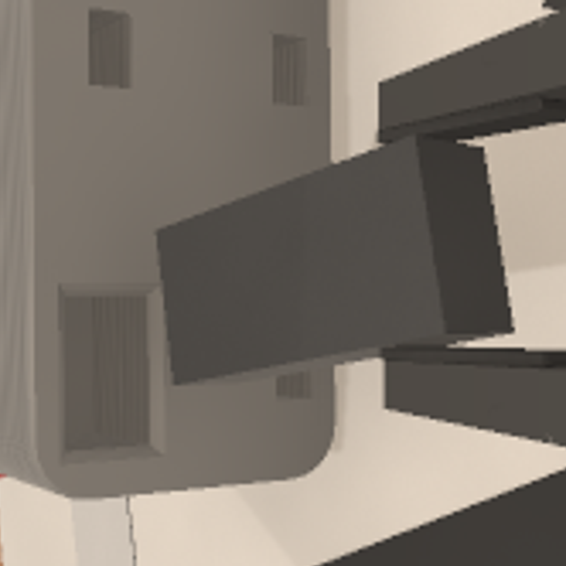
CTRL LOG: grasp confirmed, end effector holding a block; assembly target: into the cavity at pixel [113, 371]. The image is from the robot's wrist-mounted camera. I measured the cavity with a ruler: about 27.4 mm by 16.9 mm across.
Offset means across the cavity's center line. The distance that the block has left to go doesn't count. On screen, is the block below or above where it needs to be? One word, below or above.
above
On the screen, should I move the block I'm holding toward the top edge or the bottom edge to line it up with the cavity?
bottom
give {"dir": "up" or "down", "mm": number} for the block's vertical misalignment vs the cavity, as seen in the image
{"dir": "up", "mm": 12}
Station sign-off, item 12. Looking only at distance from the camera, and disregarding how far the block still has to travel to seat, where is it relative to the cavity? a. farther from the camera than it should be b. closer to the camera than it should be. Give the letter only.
a
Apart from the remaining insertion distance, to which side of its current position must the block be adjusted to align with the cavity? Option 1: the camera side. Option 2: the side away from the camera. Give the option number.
1
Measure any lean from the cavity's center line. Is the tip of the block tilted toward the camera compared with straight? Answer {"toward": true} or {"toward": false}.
{"toward": true}
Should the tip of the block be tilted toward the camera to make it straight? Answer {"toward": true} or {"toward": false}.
{"toward": false}
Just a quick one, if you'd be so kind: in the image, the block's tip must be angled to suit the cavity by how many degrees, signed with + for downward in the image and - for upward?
-10°
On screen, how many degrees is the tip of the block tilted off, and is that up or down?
10°, down
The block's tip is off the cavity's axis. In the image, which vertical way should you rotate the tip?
Up
